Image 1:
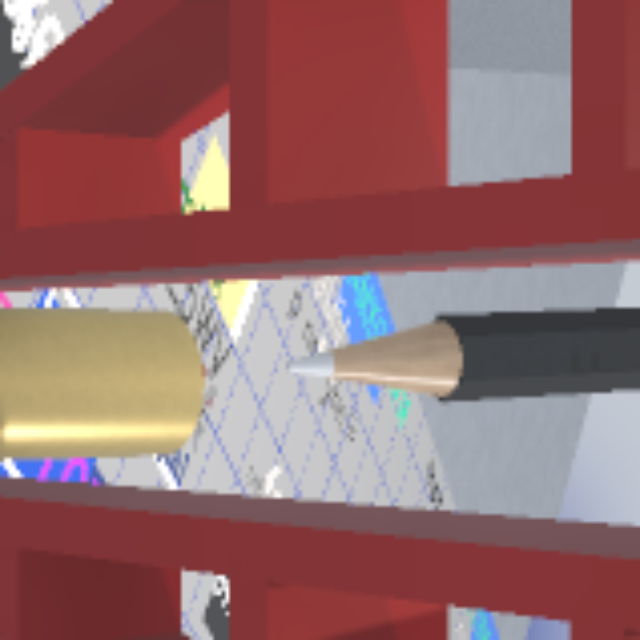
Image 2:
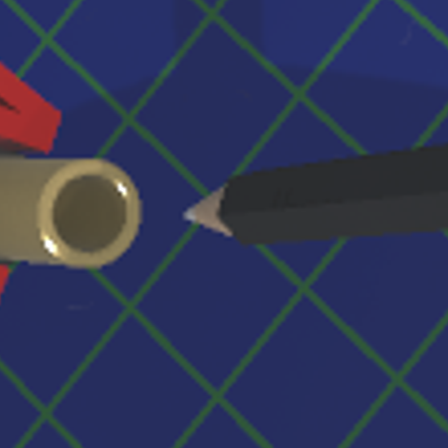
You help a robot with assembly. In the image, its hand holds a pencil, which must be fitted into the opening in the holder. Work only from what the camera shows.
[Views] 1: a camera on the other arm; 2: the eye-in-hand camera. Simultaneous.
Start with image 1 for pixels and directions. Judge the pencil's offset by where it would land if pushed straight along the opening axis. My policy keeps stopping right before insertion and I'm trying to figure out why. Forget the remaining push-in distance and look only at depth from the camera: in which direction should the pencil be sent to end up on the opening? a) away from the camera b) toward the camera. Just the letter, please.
b

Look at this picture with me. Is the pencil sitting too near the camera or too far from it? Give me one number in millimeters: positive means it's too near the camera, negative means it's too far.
-3.2 mm

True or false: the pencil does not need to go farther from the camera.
True

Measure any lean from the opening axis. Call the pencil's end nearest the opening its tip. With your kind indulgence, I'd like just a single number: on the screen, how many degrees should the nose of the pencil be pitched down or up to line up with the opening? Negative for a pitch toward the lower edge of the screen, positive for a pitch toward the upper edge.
+2°

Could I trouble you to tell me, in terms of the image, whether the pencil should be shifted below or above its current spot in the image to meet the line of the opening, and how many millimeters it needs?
Below, 1.4 mm

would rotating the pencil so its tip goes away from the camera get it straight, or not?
no

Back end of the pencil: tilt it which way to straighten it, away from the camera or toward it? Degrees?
Away from the camera, 6°

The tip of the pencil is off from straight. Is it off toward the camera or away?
away
